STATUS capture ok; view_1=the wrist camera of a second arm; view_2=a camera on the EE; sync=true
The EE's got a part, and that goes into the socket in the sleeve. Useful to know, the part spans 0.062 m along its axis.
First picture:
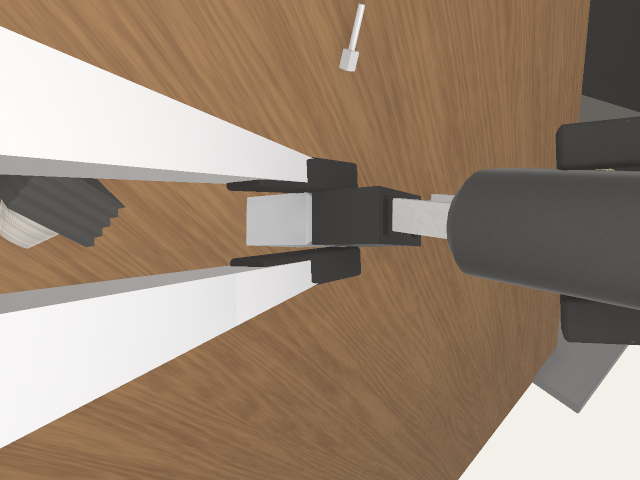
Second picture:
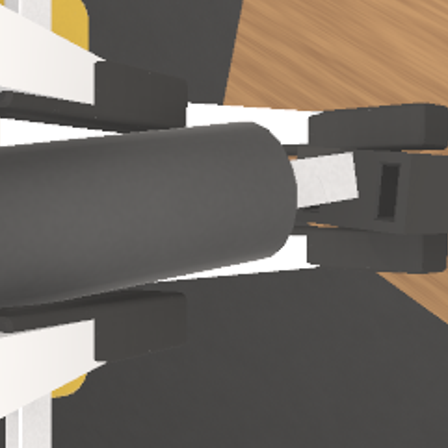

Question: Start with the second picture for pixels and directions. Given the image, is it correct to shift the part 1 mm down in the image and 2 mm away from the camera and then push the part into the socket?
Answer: Not yet. That move goes the wrong way. Swing the part's back end 8° up in the image and 10° towards the camera, pivoting on its tip. Twist it 10° clockwise, as seen from its back end. Shift the part 1 mm down in the image and 2 mm towards the camera. Then push it straight in.
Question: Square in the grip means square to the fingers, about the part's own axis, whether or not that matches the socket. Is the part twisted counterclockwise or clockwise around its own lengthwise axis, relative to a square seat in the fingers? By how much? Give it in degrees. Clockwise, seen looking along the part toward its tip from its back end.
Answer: counterclockwise, 4°
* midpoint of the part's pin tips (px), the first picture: (413, 211)
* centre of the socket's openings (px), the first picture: (401, 218)
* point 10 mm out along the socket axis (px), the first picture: (447, 216)
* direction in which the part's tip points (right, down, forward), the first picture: [-0.69, -0.13, 0.72]
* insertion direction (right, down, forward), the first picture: [-0.81, 0.01, 0.59]
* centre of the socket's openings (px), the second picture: (348, 188)
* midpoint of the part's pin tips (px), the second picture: (321, 179)
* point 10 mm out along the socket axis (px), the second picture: (306, 187)
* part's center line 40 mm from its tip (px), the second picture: (80, 216)
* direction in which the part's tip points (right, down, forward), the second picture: [0.84, -0.15, 0.52]
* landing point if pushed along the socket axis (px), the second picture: (336, 179)
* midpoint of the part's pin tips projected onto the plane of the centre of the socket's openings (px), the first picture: (396, 212)
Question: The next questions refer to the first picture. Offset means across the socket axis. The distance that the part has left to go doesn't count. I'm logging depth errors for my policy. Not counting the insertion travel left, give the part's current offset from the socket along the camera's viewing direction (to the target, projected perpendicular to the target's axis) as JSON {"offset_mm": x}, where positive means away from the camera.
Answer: {"offset_mm": -2}
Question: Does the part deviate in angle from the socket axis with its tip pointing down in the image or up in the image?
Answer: up
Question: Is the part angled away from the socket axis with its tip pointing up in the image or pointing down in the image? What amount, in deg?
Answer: up, 8°
